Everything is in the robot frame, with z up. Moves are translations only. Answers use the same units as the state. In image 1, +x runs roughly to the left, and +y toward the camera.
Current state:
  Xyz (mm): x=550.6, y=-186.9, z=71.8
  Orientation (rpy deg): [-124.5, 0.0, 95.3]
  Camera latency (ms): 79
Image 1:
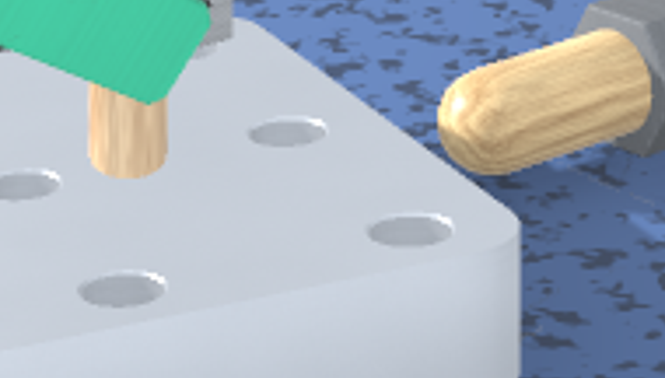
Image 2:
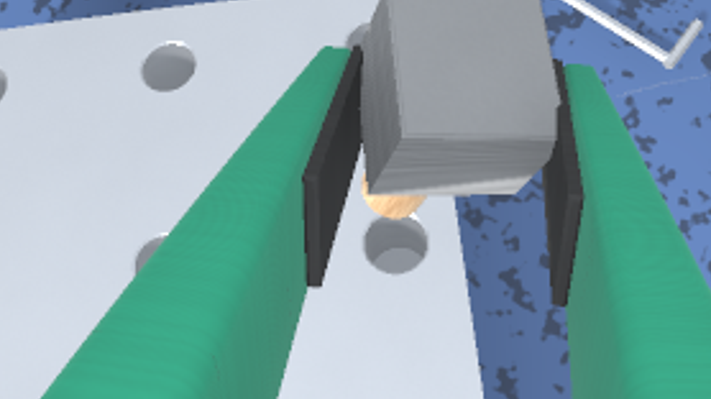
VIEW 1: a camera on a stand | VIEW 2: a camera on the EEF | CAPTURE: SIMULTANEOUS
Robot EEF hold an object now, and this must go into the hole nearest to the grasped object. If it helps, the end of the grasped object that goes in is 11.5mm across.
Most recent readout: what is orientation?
[-124.5, 0.0, 95.3]
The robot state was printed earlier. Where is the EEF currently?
x=550.6, y=-186.9, z=71.8
